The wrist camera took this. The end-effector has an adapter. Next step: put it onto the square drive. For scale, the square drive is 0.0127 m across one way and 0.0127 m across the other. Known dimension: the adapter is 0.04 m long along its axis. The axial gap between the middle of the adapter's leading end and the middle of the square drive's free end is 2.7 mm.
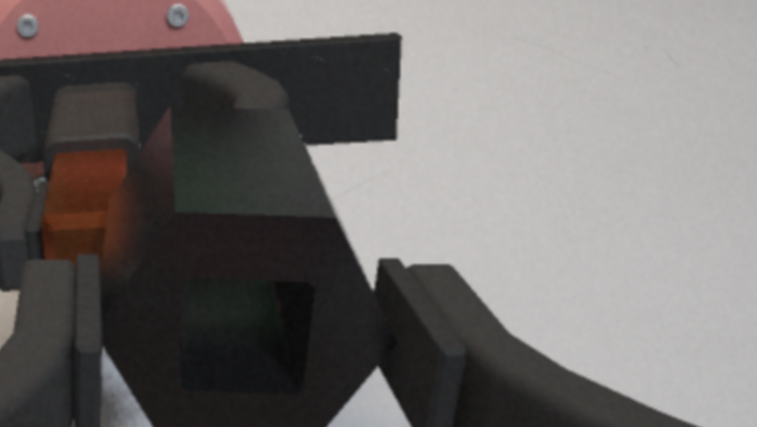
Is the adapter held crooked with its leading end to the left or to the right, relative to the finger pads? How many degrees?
Right, 4°
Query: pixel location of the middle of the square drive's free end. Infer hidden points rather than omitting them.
(87, 258)
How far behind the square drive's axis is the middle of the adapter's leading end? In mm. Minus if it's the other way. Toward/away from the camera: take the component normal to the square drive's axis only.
-7.6
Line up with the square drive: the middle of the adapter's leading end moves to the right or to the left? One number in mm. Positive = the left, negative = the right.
19.6
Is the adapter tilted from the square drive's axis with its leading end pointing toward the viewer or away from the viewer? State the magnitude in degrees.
0°
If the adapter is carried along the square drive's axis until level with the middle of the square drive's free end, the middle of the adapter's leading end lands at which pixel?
(220, 196)
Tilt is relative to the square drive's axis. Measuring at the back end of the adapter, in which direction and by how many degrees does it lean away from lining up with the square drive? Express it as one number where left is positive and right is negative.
+2°
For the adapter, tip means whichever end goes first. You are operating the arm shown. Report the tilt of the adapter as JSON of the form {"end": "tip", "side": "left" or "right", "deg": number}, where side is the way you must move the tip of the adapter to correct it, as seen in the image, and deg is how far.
{"end": "tip", "side": "left", "deg": 2}
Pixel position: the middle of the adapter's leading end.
(222, 203)
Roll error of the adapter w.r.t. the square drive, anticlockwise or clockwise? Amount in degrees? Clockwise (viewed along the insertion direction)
Clockwise, 5°
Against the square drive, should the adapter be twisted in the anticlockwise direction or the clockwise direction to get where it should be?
anticlockwise
